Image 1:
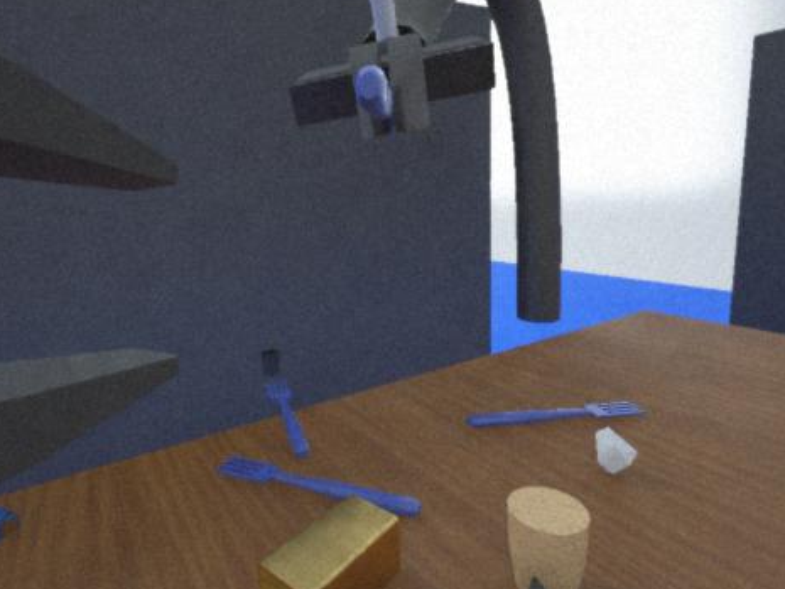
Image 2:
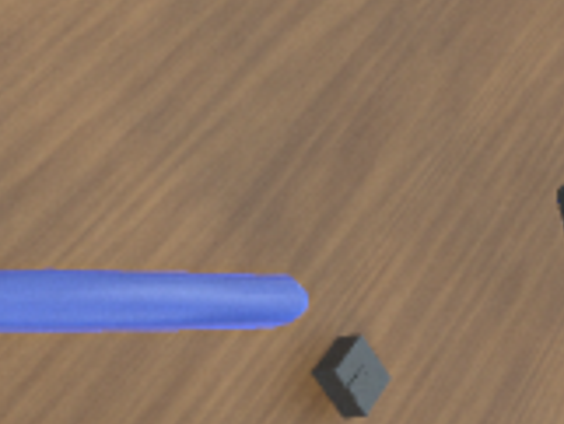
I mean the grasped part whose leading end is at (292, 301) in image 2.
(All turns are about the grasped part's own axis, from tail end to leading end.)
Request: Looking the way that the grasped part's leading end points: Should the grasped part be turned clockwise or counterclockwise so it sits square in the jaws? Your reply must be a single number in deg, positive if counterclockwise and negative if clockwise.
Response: -12
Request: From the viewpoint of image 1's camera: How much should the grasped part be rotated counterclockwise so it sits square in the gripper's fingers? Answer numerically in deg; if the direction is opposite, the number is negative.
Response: 12
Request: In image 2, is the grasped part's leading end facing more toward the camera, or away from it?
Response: Away
